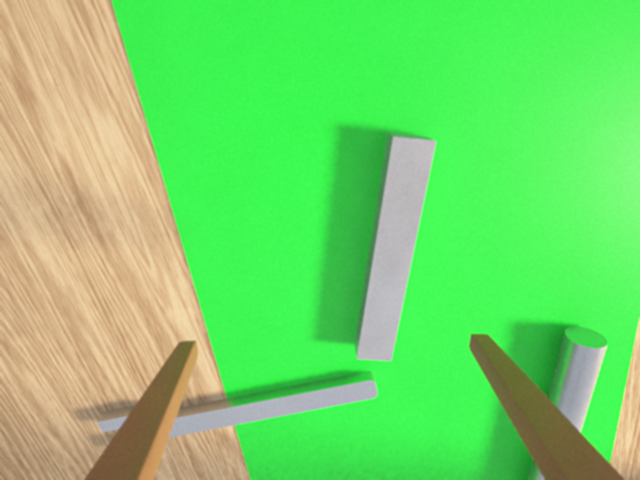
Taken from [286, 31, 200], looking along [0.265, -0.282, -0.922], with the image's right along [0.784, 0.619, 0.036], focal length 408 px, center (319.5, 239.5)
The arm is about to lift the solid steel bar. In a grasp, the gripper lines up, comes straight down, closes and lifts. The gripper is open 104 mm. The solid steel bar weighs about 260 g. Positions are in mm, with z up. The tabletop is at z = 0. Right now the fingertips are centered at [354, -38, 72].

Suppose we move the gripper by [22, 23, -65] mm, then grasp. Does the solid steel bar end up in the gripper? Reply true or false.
true

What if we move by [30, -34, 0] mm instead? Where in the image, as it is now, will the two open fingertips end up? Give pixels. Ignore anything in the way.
[216, 436] and [460, 428]

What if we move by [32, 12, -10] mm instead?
[287, 351] and [535, 344]

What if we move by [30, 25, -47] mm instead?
[302, 282] and [513, 277]

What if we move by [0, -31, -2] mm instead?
[157, 394] and [412, 387]

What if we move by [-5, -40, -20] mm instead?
[151, 372] and [382, 366]
